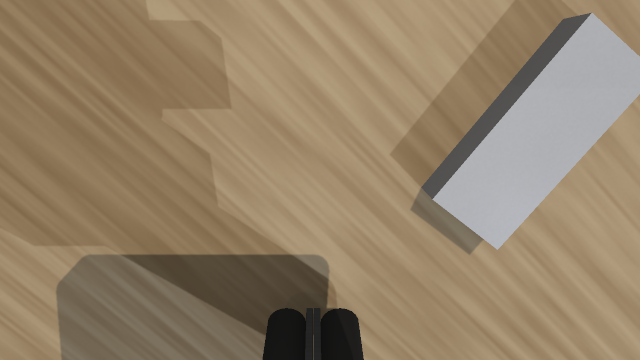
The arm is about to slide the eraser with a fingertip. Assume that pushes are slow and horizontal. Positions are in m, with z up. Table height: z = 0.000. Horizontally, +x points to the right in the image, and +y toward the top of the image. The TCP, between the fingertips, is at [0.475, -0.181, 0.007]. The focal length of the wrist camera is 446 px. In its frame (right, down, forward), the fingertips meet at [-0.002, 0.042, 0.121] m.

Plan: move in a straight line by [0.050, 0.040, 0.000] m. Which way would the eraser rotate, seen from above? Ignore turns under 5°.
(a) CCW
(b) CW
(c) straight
a

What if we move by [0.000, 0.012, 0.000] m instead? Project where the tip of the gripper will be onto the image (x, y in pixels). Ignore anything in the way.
[313, 292]
